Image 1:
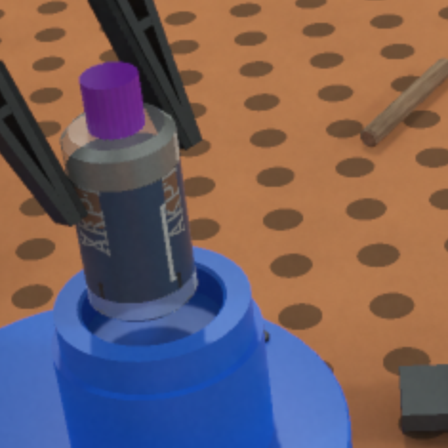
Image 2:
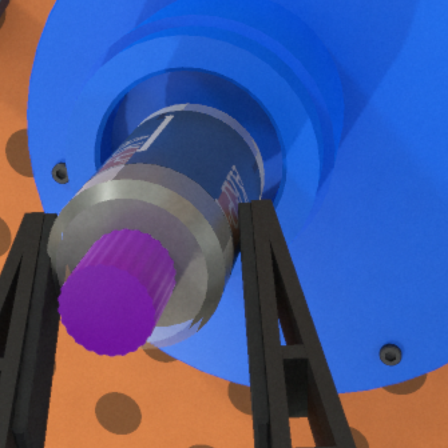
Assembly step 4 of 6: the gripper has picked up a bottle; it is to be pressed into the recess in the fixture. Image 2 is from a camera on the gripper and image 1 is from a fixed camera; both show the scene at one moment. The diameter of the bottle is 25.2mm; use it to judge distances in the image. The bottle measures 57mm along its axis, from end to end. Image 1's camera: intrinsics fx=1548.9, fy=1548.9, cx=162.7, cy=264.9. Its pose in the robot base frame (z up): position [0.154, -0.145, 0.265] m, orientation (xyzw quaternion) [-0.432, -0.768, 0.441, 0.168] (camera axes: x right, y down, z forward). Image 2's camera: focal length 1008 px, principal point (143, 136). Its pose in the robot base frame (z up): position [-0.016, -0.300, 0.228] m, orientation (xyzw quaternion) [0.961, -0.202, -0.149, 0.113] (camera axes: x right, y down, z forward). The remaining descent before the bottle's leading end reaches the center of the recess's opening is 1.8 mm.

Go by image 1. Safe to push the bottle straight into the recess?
Yes. It's lined up and straight, so push it straight in.
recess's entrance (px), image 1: (151, 300)
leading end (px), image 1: (143, 294)
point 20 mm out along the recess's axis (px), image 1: (140, 227)
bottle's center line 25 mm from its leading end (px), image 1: (129, 203)
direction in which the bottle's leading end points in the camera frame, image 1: [0.12, 0.82, 0.55]
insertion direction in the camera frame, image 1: [0.12, 0.82, 0.55]
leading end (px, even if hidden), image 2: (194, 169)
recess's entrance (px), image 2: (188, 162)
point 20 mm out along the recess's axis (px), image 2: (163, 200)
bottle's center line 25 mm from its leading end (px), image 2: (163, 220)
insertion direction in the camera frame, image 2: [0.24, -0.28, 0.93]
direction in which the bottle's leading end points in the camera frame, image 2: [0.24, -0.28, 0.93]
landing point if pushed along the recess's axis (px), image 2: (196, 166)
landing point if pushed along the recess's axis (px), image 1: (144, 301)

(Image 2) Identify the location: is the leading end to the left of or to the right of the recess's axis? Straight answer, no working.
right
